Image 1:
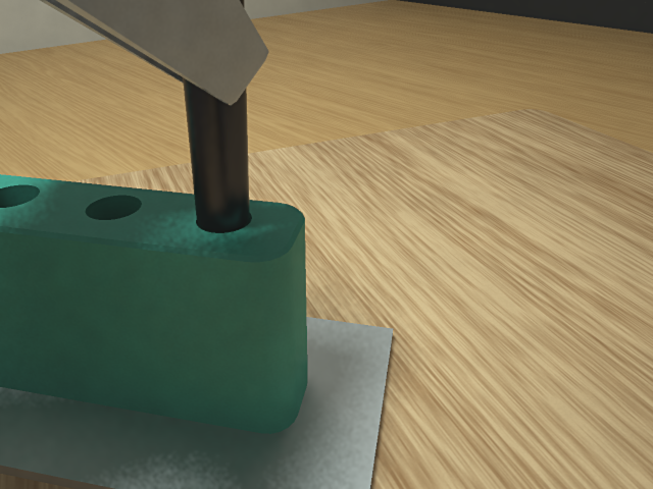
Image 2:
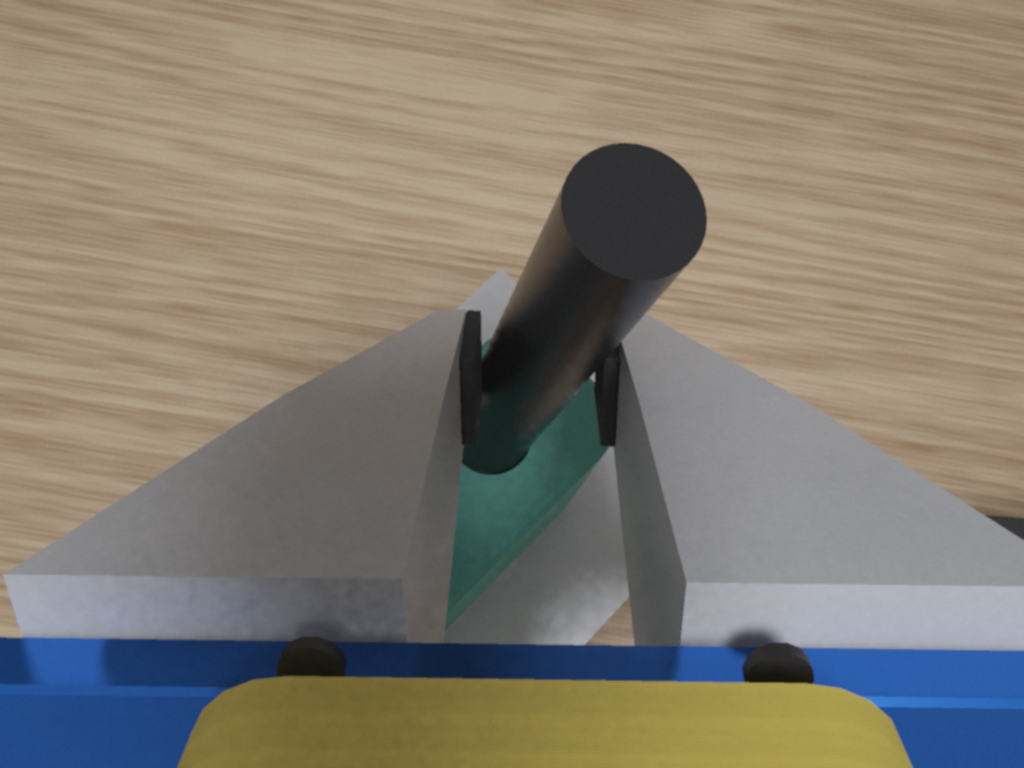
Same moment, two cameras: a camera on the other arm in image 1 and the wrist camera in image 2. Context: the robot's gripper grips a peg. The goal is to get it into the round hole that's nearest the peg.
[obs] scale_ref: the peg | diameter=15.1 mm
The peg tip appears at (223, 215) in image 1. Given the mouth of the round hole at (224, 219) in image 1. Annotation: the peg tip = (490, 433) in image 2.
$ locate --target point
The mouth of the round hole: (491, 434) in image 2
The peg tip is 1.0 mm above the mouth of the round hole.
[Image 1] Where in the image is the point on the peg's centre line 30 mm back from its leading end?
(217, 118)

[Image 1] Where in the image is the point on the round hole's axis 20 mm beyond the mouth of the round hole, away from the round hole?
(216, 154)

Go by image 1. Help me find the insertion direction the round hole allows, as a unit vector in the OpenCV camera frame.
[-0.01, 0.85, 0.52]

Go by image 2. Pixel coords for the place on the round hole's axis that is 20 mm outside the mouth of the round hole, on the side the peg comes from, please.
(496, 407)

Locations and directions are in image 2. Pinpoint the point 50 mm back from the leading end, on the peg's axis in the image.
(543, 351)

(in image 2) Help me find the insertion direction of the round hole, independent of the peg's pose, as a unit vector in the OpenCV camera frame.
[-0.06, 0.29, 0.96]

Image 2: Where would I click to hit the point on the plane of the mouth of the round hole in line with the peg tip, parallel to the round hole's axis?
(489, 434)

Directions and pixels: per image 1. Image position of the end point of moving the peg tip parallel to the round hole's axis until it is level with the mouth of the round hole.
(223, 218)

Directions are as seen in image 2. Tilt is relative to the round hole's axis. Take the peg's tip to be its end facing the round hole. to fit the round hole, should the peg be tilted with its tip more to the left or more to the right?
right

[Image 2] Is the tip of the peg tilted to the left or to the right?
The tip is tilted to the left.
